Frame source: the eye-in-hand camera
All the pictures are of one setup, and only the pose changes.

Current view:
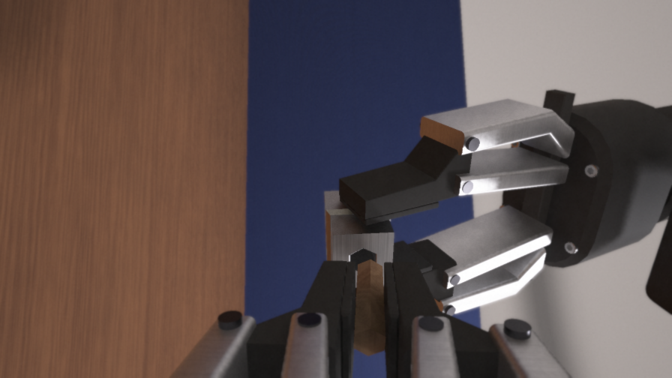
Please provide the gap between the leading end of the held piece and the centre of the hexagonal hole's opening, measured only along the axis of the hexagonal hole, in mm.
5.6

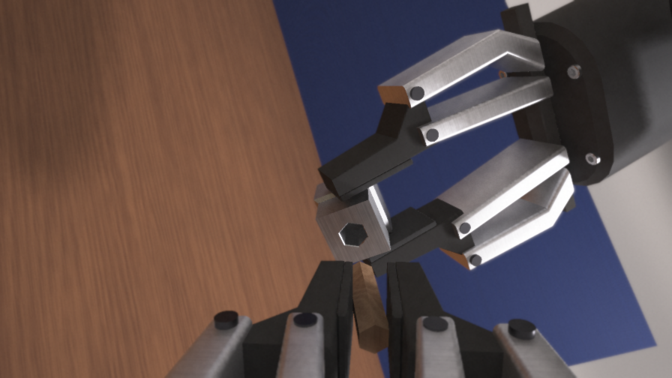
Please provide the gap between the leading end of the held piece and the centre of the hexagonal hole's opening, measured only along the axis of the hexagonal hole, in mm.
15.6

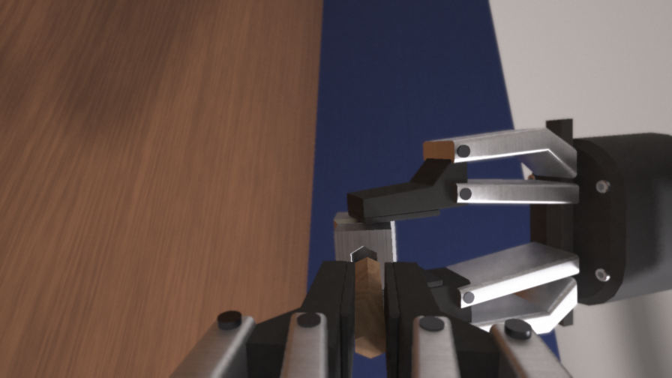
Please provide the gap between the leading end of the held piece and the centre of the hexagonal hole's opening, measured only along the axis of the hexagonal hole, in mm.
11.6

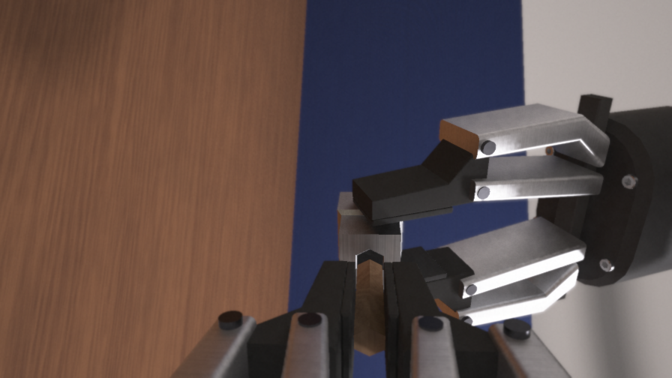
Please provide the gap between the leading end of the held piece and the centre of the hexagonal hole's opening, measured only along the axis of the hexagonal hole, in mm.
4.7

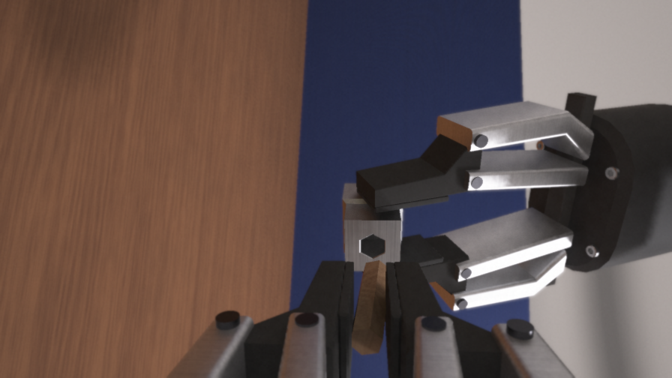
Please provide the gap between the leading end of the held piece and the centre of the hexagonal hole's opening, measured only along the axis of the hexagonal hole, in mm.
17.0

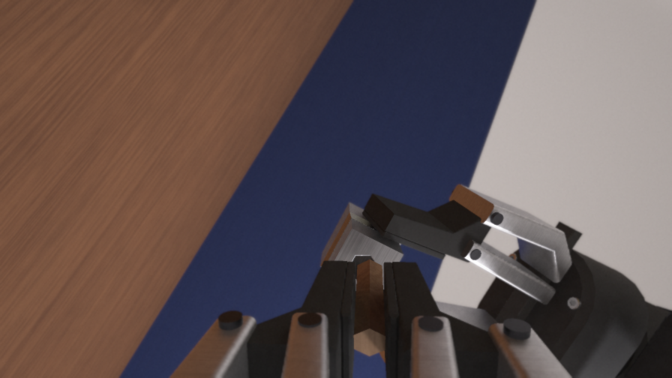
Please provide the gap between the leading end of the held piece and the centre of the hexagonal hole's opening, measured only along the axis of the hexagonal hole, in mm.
9.7

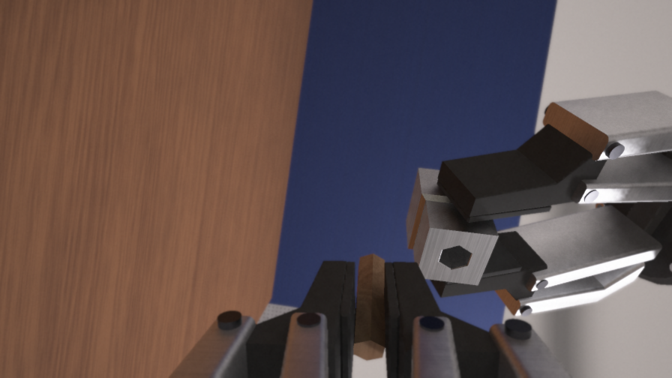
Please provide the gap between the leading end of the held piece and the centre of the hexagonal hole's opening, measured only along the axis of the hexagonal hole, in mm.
0.1

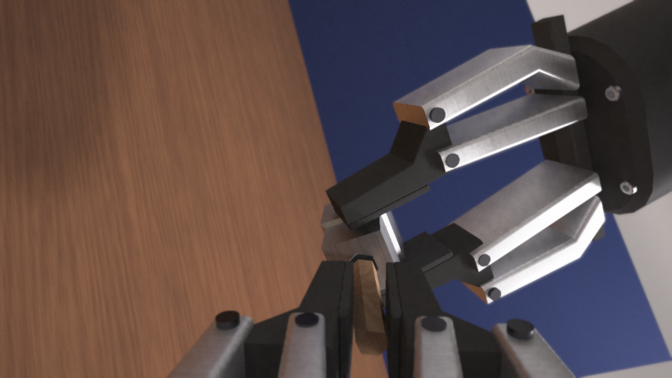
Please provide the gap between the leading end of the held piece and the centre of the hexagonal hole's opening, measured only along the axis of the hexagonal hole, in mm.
1.7
